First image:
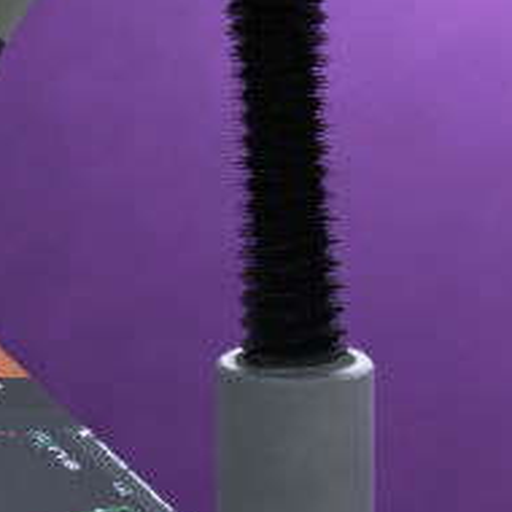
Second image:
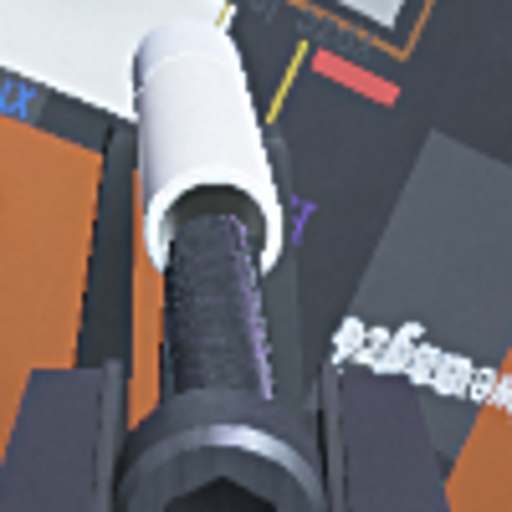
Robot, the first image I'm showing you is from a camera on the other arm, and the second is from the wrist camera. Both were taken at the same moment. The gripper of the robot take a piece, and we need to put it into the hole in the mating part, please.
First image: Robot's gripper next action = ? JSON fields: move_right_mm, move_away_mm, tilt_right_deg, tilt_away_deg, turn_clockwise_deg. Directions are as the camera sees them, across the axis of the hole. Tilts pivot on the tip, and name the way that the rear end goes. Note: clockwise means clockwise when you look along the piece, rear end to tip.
{"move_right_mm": -0.1, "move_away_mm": 2.5, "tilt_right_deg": 3, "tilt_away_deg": -5, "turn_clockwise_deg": 0}
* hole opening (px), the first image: (294, 359)
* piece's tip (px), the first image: (295, 359)
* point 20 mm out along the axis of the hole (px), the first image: (294, 137)
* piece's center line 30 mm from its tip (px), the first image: (276, 23)
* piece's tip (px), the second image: (213, 258)
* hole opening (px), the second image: (213, 233)
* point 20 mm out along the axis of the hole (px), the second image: (226, 308)
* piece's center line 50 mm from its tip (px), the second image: (217, 437)
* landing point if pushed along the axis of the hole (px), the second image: (213, 256)
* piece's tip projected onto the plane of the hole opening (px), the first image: (295, 366)
